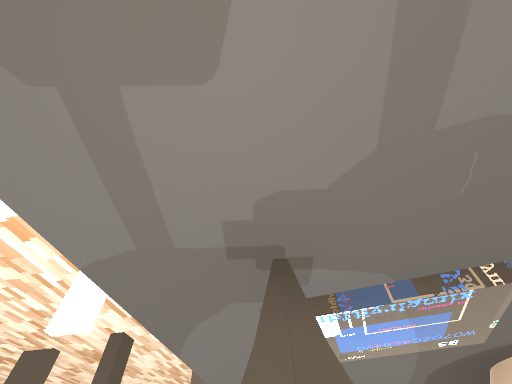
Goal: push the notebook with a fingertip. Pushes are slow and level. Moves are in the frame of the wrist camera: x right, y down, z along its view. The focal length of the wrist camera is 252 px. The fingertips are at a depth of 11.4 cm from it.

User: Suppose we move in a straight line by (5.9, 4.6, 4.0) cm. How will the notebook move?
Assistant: It slides along with almost no turn.
